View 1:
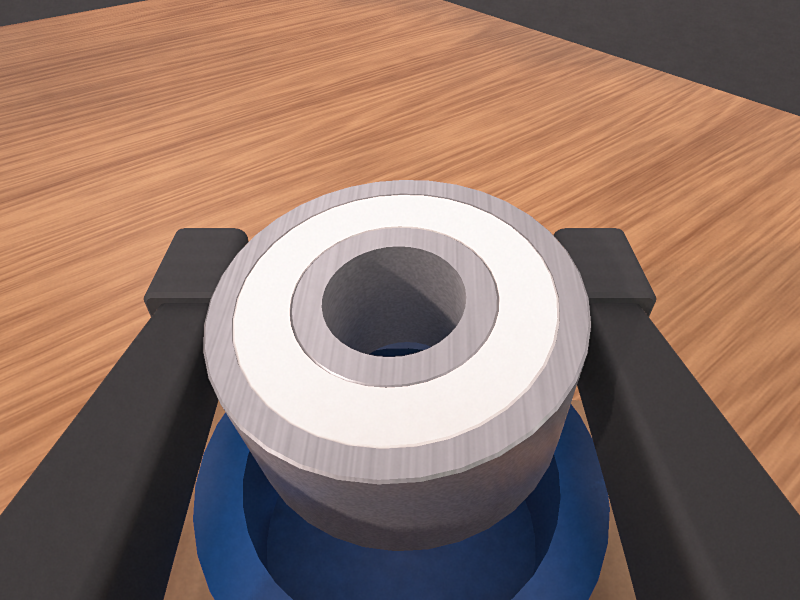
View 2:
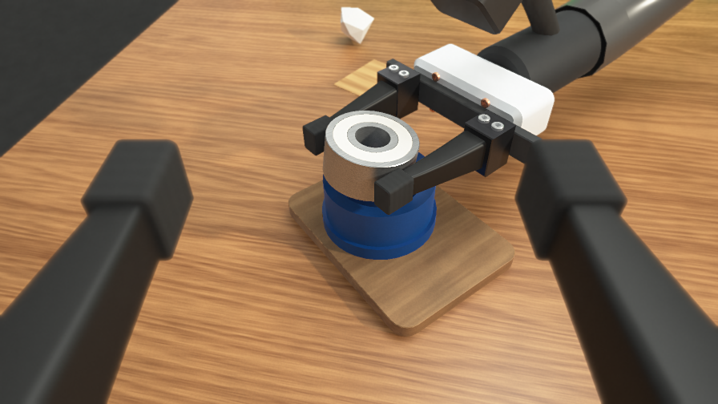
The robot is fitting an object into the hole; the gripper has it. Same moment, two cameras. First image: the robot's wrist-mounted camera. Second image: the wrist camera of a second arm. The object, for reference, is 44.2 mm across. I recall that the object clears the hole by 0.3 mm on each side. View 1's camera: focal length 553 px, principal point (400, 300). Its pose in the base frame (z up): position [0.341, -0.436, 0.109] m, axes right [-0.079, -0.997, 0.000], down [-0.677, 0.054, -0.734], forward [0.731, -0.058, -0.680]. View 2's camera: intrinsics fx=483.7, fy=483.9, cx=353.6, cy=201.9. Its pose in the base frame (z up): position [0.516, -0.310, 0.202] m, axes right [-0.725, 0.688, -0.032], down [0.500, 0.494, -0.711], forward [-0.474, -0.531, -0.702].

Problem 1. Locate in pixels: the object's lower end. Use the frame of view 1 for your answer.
(404, 389)
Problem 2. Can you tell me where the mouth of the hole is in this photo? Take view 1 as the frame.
(401, 463)
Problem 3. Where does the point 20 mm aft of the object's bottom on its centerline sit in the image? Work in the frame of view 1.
(393, 299)
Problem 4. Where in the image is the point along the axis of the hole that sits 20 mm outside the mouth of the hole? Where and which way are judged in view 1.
(401, 374)
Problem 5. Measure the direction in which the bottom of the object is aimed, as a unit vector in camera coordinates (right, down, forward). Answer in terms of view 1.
[0.07, 0.65, 0.76]
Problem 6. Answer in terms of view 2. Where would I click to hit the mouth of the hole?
(379, 176)
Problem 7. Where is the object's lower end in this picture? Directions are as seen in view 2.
(367, 170)
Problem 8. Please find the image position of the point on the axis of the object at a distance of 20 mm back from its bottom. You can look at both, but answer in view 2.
(372, 137)
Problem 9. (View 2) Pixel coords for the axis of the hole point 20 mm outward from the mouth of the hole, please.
(379, 145)
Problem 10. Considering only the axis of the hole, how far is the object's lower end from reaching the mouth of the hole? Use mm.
7.7 mm
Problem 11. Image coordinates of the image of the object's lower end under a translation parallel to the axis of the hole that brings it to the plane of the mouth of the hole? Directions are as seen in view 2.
(367, 182)
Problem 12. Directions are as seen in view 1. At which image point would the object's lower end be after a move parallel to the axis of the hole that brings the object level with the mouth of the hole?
(404, 420)
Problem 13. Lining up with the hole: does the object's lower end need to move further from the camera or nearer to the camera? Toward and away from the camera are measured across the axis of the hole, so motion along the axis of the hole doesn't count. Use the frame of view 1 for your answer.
Nearer
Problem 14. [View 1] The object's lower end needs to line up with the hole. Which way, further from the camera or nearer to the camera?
Nearer
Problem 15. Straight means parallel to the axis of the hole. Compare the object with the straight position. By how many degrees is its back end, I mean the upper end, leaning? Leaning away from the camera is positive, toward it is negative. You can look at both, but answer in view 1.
-7°
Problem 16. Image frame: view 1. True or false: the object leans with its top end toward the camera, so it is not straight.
True
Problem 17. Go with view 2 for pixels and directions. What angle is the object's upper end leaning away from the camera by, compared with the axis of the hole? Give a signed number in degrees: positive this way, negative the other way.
+1
